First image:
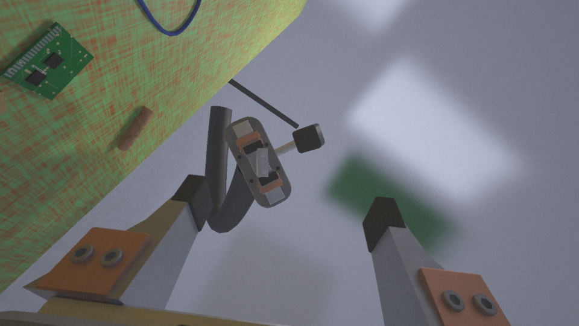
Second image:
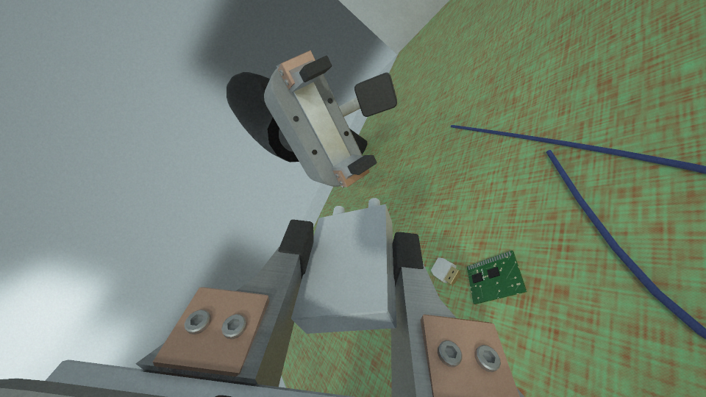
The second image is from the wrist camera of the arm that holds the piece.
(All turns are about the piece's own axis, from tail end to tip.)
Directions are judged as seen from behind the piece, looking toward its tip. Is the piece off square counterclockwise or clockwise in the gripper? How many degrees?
counterclockwise, 24°

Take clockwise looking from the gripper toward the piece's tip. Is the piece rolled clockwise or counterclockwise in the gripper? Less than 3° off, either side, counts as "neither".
counterclockwise

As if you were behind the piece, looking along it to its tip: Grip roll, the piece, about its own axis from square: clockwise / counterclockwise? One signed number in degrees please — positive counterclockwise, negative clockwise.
24
